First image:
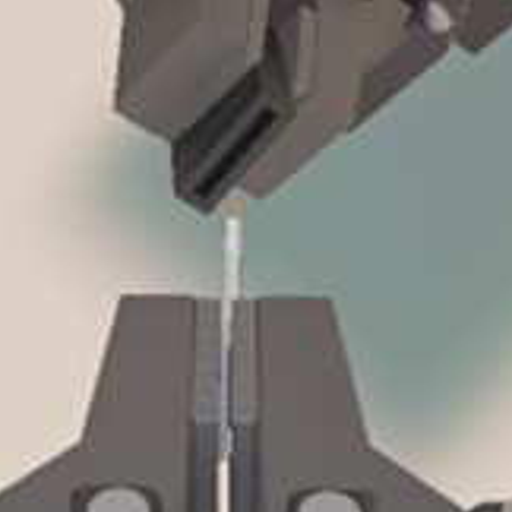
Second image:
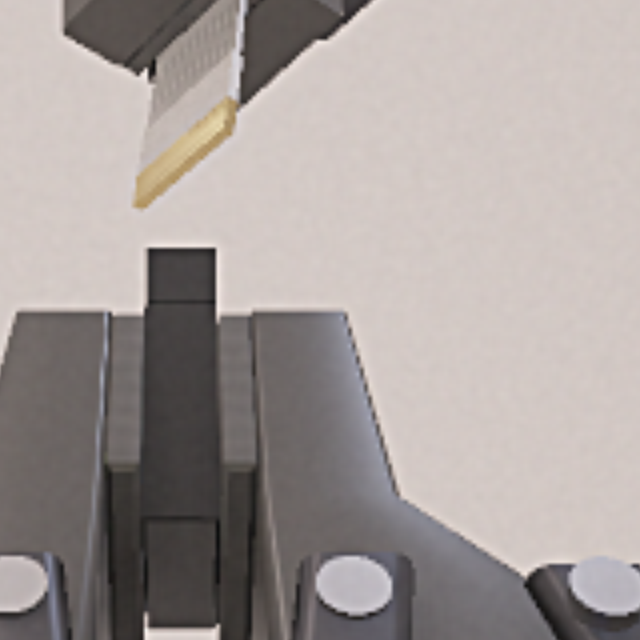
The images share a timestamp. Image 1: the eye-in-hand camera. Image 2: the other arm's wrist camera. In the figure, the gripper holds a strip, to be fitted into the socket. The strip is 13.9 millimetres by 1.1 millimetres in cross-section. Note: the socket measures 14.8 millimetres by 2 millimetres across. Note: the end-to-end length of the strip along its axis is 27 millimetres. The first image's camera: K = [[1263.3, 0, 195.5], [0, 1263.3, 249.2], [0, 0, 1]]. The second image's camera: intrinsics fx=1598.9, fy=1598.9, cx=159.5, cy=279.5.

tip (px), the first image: (233, 250)
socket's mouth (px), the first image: (234, 155)
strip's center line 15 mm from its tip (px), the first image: (228, 332)
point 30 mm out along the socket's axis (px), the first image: (257, 301)
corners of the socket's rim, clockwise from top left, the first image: (265, 108), (278, 116), (205, 200), (192, 193)
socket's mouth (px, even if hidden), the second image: (180, 315)
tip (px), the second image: (181, 170)
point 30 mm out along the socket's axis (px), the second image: (180, 56)
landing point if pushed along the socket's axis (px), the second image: (182, 331)
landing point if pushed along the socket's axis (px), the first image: (222, 168)
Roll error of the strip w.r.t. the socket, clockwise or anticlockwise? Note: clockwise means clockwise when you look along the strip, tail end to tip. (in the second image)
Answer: anticlockwise
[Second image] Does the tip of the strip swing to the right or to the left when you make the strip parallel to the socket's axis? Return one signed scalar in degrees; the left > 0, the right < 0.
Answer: -6
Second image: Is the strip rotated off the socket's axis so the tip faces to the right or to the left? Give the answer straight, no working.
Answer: left
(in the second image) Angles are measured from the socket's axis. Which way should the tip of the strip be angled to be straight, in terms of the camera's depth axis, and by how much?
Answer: Away from the camera, 4°
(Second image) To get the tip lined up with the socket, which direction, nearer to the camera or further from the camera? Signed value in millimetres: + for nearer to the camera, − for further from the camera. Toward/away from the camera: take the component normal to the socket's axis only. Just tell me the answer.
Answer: 2.4
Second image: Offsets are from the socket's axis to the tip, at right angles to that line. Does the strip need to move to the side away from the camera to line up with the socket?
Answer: No
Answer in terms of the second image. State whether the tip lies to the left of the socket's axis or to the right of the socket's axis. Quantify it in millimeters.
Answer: 0.1 mm right
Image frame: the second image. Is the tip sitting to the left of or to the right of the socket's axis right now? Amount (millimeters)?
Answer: 0.1 mm right
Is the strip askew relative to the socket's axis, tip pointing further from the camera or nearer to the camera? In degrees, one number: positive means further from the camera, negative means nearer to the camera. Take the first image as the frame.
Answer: 1
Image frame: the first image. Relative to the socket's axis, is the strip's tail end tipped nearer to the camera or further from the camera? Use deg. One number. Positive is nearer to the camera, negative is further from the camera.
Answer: 1
